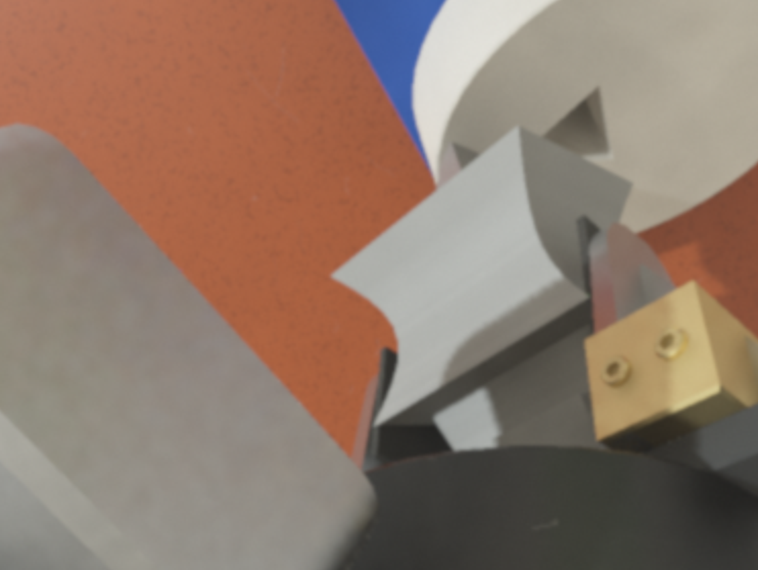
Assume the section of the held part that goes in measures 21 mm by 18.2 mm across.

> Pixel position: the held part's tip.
[455, 153]
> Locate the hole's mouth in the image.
[573, 138]
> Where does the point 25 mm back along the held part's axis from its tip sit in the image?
[493, 256]
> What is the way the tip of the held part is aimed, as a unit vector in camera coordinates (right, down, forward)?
[-0.30, -0.88, 0.36]
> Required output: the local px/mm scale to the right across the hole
4.8
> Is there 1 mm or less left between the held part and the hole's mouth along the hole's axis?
yes
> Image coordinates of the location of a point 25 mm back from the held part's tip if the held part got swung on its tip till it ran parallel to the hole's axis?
[489, 250]
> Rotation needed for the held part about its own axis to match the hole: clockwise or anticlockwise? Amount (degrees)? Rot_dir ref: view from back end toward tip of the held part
27 degrees clockwise
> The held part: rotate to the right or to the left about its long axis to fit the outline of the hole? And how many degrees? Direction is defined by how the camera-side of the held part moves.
27 degrees right
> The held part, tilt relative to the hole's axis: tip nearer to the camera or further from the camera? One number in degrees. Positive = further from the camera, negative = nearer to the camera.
-6
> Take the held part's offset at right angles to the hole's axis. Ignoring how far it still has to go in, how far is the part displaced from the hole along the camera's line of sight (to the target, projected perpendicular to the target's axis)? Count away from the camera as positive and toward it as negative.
-11.8 mm
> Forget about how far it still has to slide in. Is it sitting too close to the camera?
Yes
